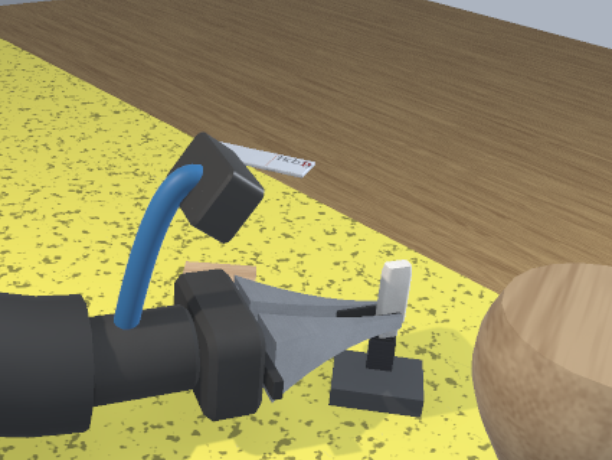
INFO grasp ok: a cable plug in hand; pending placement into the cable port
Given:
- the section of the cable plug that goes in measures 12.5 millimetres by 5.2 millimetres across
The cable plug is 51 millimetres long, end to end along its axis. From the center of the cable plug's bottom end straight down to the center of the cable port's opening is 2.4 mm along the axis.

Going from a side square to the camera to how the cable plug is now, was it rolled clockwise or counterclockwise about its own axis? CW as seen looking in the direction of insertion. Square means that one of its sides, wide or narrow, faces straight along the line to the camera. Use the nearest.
counterclockwise
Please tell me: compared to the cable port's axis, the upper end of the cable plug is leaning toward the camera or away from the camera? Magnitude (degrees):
0°
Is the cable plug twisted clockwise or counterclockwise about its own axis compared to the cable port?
counterclockwise
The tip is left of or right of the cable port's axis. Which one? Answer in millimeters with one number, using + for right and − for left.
2.4
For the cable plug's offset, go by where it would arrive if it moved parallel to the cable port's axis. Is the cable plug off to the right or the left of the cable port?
It's off to the right.
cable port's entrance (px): (383, 337)
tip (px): (387, 335)
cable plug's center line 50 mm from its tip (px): (397, 266)
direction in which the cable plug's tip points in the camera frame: [-0.07, 0.88, 0.46]
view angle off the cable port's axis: 56°
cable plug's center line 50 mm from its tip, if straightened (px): (397, 266)
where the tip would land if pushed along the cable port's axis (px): (386, 338)
